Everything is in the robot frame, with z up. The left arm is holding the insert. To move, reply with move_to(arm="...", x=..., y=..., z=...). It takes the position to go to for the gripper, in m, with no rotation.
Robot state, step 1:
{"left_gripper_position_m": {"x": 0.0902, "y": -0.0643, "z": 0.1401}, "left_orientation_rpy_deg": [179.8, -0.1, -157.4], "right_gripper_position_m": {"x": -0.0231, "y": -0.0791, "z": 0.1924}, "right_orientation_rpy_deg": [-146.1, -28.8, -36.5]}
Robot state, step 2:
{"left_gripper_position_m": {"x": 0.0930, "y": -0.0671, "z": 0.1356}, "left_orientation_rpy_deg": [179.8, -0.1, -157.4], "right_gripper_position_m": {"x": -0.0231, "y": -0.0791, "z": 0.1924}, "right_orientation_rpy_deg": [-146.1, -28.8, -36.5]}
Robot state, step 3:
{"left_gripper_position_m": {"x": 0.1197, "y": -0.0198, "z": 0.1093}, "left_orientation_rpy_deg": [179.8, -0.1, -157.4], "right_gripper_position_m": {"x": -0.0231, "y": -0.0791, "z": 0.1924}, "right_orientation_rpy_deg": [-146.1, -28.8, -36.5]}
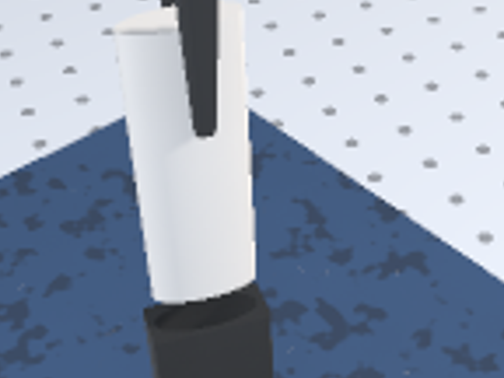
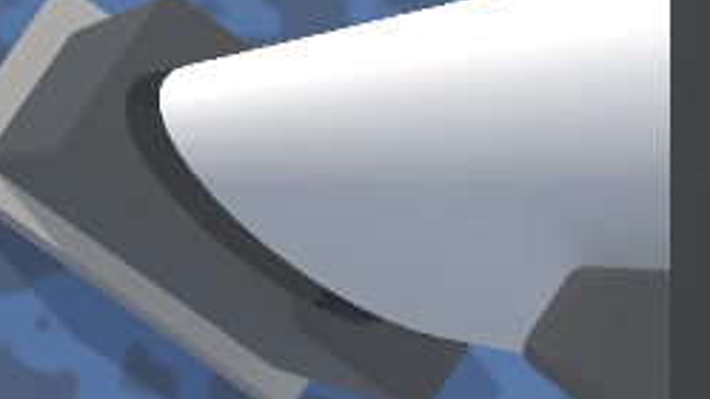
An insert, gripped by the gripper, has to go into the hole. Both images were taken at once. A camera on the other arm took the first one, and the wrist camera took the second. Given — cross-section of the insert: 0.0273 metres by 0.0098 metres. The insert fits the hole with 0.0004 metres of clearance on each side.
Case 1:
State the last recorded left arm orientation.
[179.8, -0.1, -157.4]

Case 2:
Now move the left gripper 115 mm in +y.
move_to(arm="left", x=0.1197, y=0.0952, z=0.1093)
